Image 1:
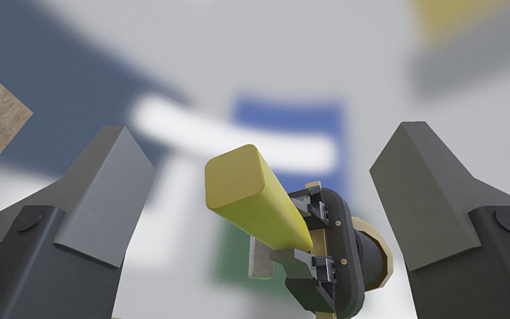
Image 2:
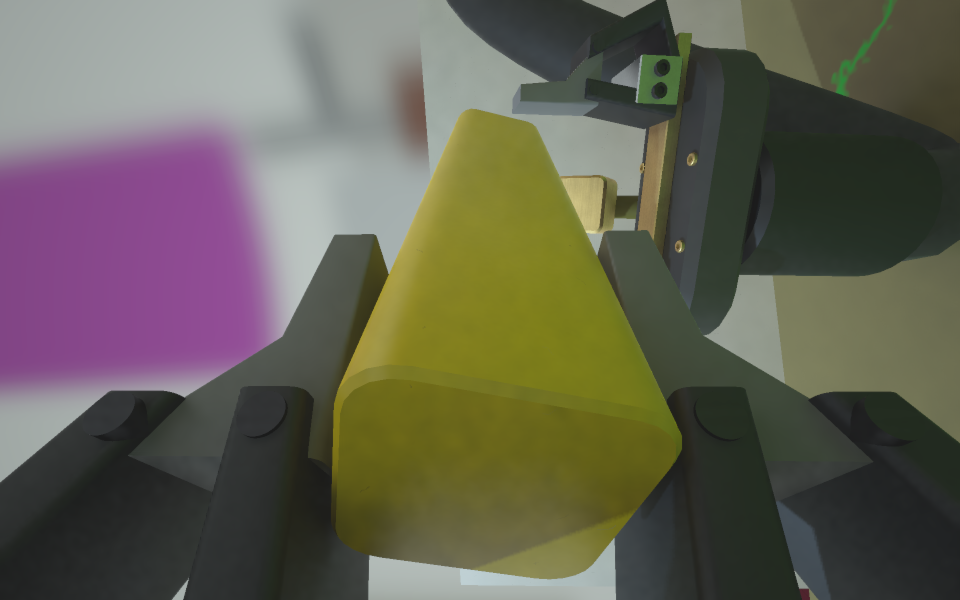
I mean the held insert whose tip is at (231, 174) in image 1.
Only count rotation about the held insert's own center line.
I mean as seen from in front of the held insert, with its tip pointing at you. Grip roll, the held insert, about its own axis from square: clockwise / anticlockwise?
Anticlockwise

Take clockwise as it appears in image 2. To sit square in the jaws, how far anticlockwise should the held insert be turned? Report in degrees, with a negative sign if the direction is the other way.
14

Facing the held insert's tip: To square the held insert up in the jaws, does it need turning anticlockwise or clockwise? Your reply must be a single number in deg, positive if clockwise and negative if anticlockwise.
14

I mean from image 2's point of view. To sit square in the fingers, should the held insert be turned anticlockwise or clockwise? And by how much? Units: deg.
Anticlockwise, 14°
